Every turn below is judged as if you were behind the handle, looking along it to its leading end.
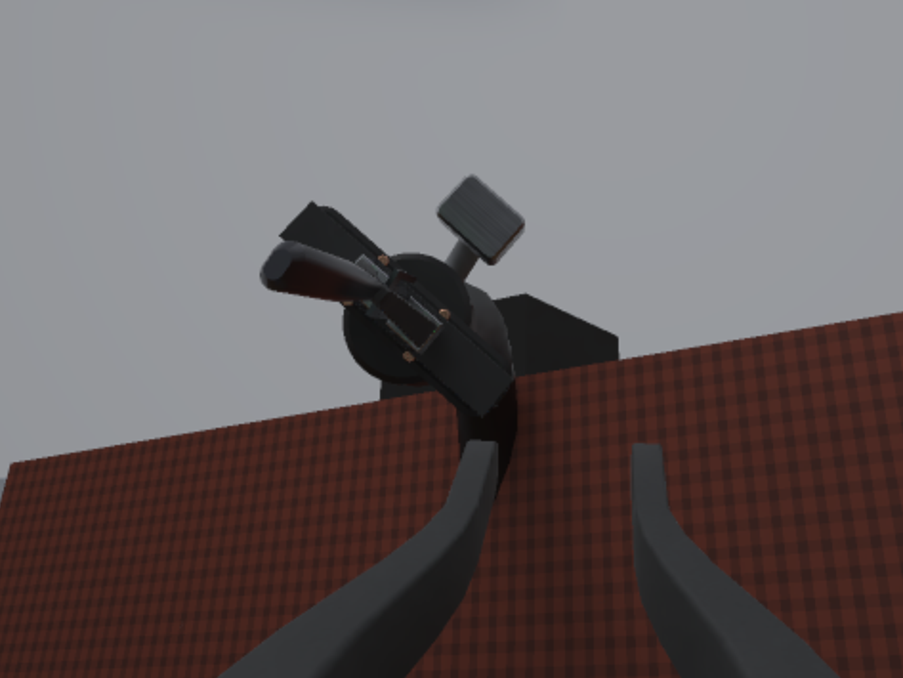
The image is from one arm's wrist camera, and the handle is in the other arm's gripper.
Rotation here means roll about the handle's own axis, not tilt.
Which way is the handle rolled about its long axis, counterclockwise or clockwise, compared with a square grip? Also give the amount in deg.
clockwise, 8.5°
